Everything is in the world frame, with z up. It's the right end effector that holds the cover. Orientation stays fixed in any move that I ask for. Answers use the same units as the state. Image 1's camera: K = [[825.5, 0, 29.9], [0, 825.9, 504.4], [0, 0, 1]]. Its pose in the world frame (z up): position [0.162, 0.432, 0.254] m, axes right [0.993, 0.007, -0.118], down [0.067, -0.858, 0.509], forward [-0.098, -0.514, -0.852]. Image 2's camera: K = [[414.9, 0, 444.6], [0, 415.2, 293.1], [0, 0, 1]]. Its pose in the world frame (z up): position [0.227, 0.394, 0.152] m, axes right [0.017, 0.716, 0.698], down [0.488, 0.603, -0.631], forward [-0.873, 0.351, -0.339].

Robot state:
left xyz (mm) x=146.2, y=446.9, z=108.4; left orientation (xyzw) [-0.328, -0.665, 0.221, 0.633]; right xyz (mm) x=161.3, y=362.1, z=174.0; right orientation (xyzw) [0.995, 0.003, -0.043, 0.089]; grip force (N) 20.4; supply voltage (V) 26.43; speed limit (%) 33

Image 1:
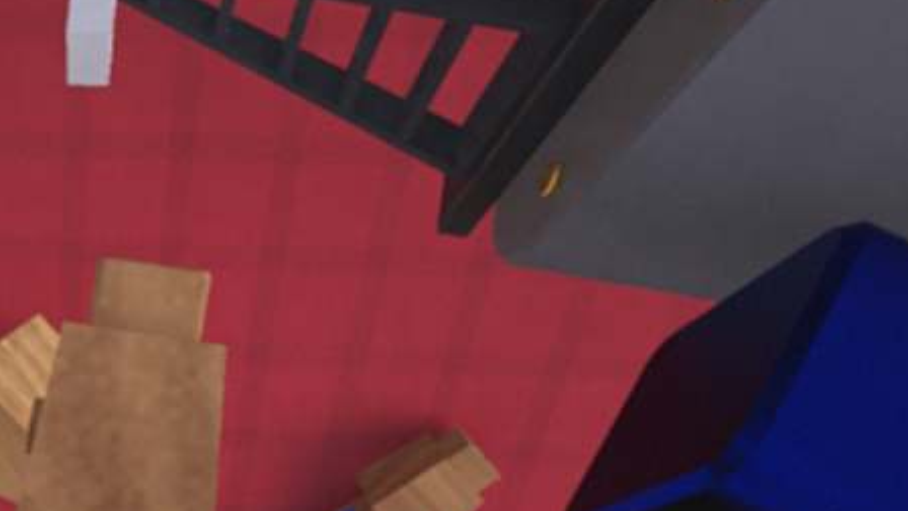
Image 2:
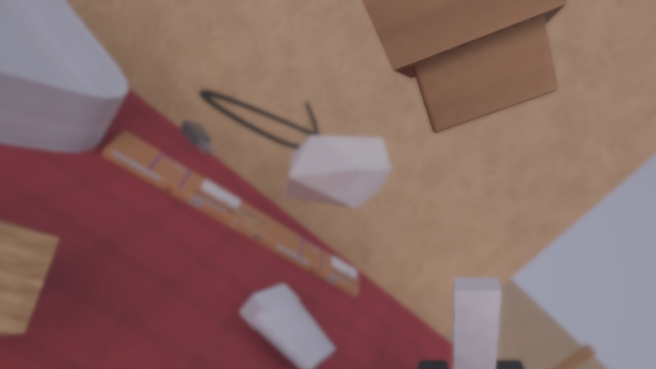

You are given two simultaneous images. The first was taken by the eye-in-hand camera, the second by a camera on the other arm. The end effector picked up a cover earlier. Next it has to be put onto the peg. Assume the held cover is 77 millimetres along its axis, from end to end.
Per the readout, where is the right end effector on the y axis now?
362.1

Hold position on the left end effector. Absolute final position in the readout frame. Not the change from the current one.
x=146.2, y=446.9, z=108.4

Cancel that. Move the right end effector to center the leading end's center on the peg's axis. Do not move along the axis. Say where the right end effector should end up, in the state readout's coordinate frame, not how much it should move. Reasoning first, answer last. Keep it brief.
Now at x=161.3, y=362.1, z=174.0
Move by x=-10.1, y=0.0, z=-0.1
x: 161.3 - 10.1 = 151.2
y: 362.1 + 0.0 = 362.1
z: 174.0 - 0.1 = 173.9
=> x=151.2, y=362.1, z=173.9
